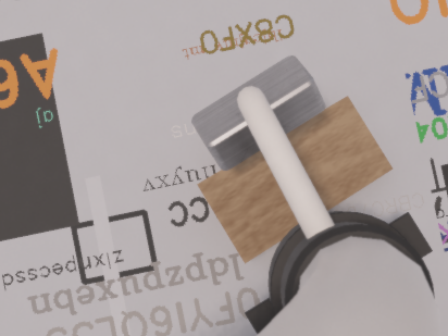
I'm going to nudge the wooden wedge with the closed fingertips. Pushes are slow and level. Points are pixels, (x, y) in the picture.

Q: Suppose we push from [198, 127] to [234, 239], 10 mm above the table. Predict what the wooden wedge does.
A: It slides, and turns counterclockwise by about 40° (seen from above).
